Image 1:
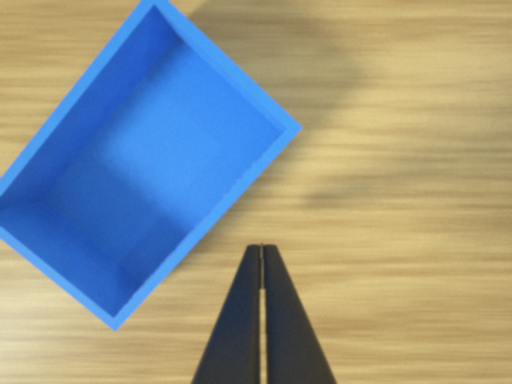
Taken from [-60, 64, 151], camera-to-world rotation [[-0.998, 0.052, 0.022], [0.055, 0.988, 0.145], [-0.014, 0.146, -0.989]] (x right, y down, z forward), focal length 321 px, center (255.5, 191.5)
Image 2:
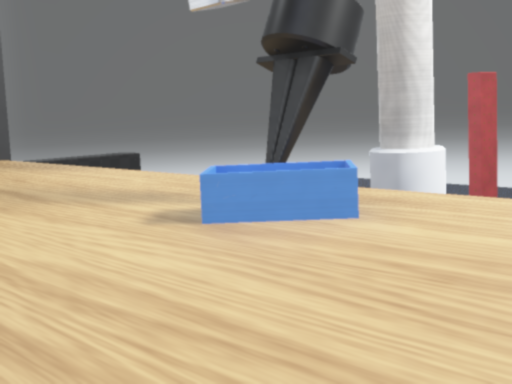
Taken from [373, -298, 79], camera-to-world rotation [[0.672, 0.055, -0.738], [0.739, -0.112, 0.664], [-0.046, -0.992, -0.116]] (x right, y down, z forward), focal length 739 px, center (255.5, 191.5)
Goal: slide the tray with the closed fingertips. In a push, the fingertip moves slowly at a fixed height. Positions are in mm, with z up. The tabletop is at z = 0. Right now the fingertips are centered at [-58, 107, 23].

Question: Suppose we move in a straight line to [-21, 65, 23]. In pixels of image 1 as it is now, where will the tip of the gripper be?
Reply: [163, 152]

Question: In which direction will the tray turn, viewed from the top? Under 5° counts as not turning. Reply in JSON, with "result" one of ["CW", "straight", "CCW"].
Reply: {"result": "CCW"}

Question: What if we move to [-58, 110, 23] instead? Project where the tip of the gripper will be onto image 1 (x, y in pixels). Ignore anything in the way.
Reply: [262, 255]

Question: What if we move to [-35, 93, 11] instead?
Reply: [209, 213]
